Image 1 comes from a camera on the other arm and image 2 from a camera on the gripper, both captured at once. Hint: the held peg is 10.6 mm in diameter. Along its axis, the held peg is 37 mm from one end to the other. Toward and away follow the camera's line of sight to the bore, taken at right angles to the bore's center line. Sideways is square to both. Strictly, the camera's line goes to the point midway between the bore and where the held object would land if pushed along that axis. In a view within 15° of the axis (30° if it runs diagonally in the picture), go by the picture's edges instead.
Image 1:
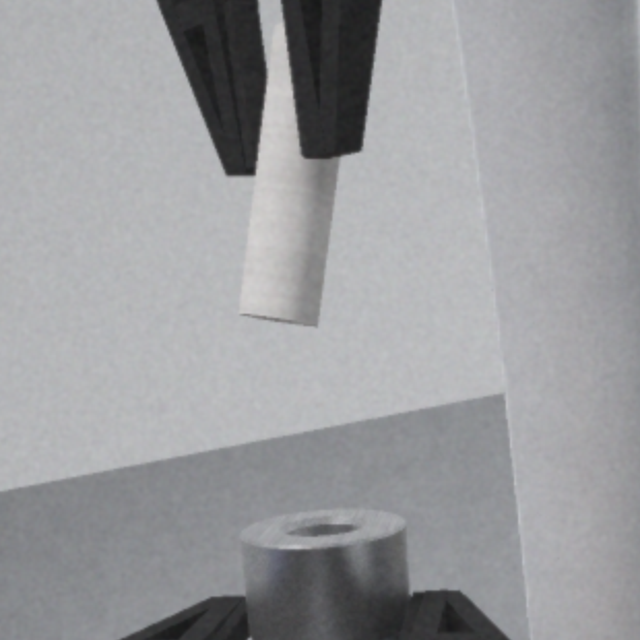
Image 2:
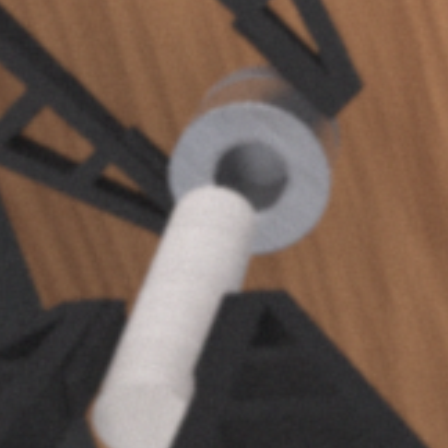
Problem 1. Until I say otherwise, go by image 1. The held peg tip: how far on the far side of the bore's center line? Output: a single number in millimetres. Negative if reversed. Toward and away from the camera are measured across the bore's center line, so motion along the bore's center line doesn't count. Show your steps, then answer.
Image 1: tip at x=278, y=320, bore at x=323, y=525
Image 2: tip at x=215, y=223, bore at x=249, y=180
Let g be the gap along the axis, d the offset away from image 1's camera, and s the offset to the right in image 1
s ≈ -4.0 mm
In image 1 it looks 28.1 mm out along the axis: 0.98 g + 0.21 d = 28.1
In image 2 it looks -1.9 mm across the axis (right is positive): 0.99 d - 0.15 s = -1.9
Solving: g = 29.2 mm, d = -2.5 mm
=> -2.5
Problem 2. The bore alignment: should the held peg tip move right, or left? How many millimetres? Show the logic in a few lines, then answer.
Tip at x=278, y=320, bore at x=323, y=525
Gap along the axis ≈ 29.3 mm
Pushed straight in, it lands at x=295, y=532
Its miss has a component of 28.4 px left
Scale that way ≈ 7.16 px/mm
Offset = 28.4 / 7.16 = 4.0 mm
=> Right, 4.0 mm
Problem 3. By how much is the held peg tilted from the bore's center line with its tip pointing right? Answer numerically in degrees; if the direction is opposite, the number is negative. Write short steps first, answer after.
Tip at x=278, y=320
20 mm back along its center line: x=297, y=169
If it were straight, that would be at x=265, y=165
The difference has a component of 31.5 px right
At about 7.72 px/mm, that's 31.5 / 7.72 = 4.1 mm
Its tail end leans asin(4.1 / 20) = 12° that way, so its tip points left
=> -12
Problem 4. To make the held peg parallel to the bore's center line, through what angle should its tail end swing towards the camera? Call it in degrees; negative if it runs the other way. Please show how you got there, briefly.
If it were straight, the held peg would be seen about 89° from end-on
It's seen about 93° from end-on
Its tail end leans 93 - 89 = 4° away from the camera, so its tip points towards the camera
=> 4
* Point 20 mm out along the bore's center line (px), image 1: x=313, y=386
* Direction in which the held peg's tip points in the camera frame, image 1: [-0.15, 0.99, 0.09]
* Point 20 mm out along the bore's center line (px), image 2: x=229, y=230
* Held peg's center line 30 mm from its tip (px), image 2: x=160, y=378
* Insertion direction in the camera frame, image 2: [0.02, -0.30, 0.95]
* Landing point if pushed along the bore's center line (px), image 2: x=247, y=150
